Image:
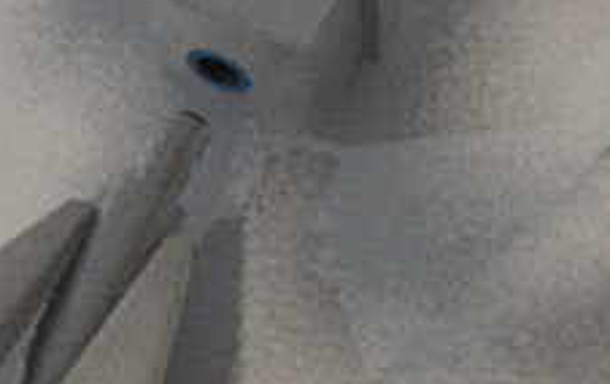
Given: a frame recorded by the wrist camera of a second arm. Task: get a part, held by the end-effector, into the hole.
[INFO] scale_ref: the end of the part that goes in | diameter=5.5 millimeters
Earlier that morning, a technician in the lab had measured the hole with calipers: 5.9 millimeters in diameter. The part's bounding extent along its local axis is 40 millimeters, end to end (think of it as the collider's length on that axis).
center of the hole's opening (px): [218, 71]

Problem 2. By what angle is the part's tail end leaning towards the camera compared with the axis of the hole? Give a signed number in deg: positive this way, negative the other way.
0
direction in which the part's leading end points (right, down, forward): [0.40, -0.81, 0.42]
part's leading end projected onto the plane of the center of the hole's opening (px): [219, 71]
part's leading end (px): [193, 120]
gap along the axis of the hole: 7.1 mm
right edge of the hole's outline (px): [240, 83]

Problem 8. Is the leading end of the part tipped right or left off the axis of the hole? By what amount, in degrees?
0 degrees
